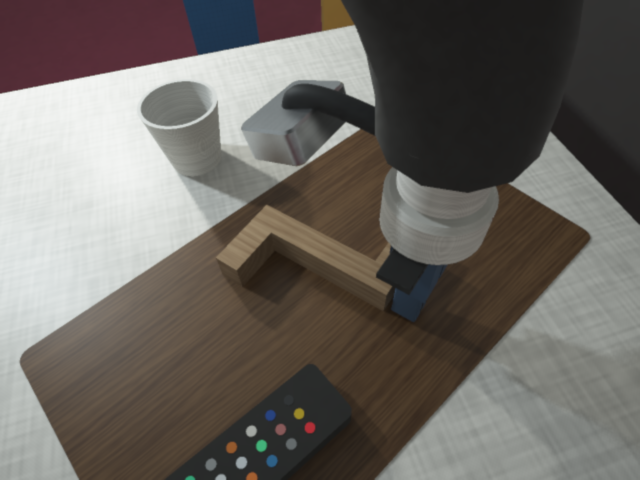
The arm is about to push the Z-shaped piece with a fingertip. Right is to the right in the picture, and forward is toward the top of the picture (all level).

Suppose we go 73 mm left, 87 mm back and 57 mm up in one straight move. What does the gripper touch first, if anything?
Nothing
